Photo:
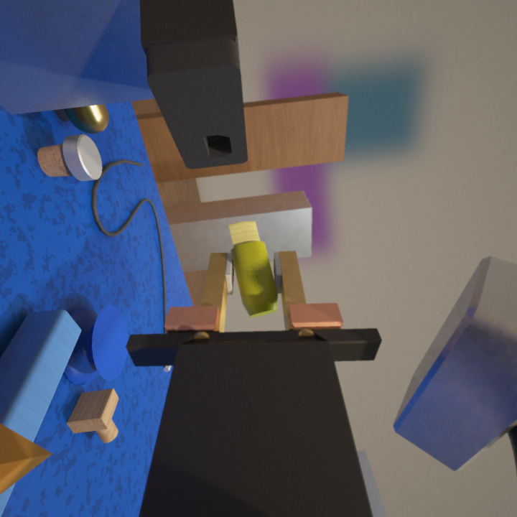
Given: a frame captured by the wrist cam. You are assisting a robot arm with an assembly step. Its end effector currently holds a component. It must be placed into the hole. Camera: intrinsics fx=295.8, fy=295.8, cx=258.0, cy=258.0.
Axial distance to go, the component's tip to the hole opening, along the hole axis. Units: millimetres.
45.5 mm
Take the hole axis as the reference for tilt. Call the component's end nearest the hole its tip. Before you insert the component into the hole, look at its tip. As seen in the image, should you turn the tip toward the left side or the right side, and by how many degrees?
The right side, 6 degrees
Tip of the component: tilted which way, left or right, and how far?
6° to the left
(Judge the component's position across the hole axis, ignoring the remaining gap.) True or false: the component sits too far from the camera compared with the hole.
True
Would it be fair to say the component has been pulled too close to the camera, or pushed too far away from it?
pushed
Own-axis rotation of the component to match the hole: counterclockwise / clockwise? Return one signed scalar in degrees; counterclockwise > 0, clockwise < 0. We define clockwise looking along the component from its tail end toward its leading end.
1
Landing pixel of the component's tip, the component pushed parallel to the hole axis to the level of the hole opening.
(233, 147)
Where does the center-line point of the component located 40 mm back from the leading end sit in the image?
(262, 309)
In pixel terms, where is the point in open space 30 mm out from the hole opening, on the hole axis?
(224, 199)
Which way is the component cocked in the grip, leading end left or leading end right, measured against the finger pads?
left
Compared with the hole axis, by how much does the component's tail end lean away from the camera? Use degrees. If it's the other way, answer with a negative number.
-1
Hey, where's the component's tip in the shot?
(242, 228)
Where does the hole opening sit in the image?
(218, 146)
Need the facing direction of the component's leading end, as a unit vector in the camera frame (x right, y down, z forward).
[-0.23, -0.94, 0.26]
